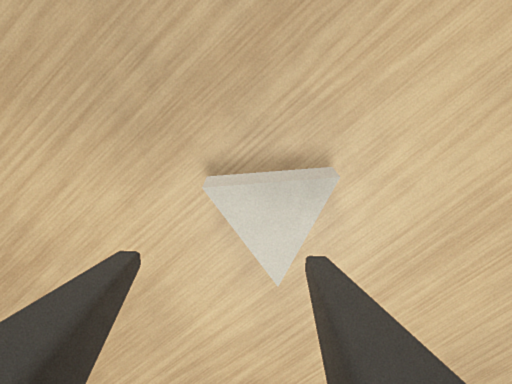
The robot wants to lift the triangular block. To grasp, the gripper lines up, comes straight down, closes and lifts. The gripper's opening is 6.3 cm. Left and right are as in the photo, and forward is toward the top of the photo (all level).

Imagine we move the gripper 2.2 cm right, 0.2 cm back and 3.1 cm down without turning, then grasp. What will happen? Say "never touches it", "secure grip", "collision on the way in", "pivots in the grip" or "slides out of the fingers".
never touches it

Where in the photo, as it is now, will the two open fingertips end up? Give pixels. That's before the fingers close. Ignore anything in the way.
(208, 226) and (342, 230)
